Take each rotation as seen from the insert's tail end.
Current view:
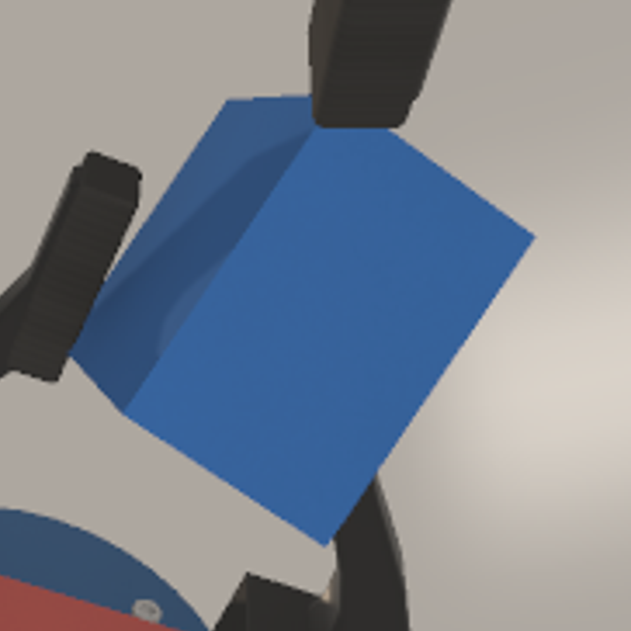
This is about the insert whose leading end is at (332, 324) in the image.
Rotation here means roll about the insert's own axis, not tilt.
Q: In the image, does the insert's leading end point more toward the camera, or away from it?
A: toward

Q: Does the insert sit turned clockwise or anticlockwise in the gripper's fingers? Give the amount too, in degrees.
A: 15° anticlockwise
